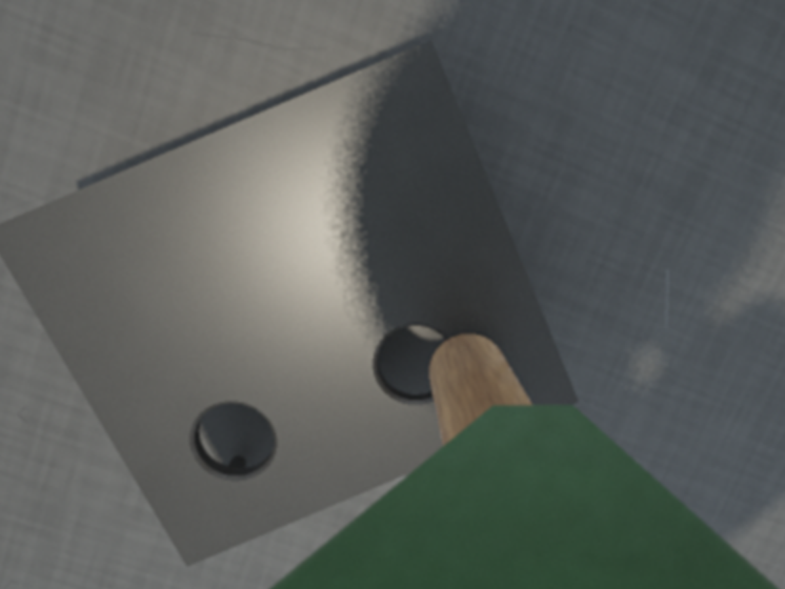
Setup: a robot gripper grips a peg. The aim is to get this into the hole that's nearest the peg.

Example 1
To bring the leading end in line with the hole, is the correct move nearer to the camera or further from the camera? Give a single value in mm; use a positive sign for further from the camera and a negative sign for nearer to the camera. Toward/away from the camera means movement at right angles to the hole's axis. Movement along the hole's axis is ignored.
-0.9
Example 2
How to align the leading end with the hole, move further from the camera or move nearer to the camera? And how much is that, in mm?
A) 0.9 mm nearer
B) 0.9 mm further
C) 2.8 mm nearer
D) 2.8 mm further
A
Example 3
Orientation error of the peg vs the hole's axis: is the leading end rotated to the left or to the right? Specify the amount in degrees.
left, 2.6°
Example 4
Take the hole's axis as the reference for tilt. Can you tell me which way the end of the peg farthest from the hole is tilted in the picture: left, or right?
Right
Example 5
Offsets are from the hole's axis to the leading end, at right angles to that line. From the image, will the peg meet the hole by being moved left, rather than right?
Yes
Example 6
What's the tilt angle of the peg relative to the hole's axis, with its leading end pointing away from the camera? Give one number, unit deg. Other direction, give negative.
2.7
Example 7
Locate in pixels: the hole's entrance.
(415, 364)
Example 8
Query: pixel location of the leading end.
(467, 371)
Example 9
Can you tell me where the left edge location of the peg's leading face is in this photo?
(429, 374)
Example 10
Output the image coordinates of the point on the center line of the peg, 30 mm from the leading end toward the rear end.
(481, 406)
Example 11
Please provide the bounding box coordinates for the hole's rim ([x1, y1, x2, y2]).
[376, 326, 454, 401]
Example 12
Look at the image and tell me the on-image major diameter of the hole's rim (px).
78 px
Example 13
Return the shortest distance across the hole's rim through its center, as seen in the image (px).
74 px
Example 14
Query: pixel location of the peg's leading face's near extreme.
(465, 334)
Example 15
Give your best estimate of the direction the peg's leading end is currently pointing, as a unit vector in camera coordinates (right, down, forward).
[-0.15, -0.23, 0.96]
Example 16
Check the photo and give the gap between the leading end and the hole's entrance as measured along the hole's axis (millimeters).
5.9 mm
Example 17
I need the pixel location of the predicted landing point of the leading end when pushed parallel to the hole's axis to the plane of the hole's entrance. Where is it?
(466, 365)
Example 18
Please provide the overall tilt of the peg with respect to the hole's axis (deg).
3.7°
